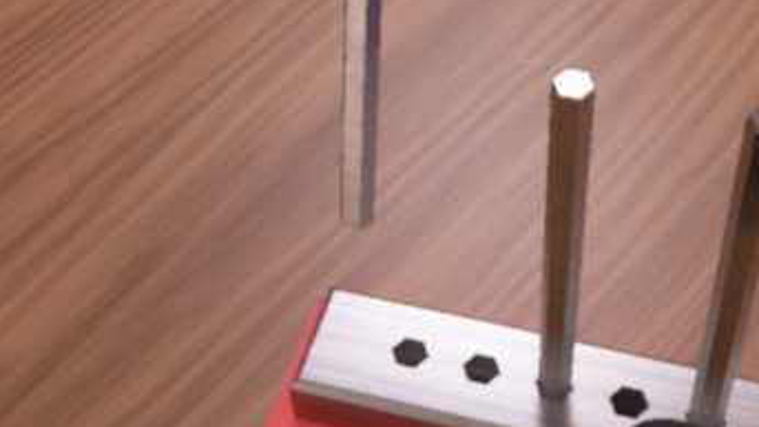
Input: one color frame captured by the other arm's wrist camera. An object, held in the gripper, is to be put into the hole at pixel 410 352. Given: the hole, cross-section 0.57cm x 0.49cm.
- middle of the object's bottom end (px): x=356, y=221
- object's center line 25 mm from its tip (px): x=361, y=49
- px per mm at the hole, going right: 7.1
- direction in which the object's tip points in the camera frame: [-0.04, 0.85, 0.52]
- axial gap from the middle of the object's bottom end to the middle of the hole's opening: 0.022 m
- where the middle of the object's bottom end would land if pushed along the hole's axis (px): x=367, y=318
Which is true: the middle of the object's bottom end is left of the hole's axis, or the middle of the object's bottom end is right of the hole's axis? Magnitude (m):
left, 0.006 m
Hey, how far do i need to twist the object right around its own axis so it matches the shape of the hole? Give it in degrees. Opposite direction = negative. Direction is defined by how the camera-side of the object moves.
5
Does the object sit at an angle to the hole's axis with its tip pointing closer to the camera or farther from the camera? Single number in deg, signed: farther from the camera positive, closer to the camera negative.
-18
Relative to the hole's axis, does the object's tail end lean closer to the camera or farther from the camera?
farther
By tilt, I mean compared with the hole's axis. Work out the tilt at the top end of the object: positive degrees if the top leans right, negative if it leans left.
+6°
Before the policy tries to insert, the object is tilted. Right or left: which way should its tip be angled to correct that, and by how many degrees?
Right, 6 degrees
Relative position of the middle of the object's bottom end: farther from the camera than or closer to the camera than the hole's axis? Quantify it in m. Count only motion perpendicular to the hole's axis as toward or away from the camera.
farther, 0.007 m
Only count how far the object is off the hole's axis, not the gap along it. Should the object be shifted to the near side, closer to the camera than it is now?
Yes
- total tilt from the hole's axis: 19 degrees
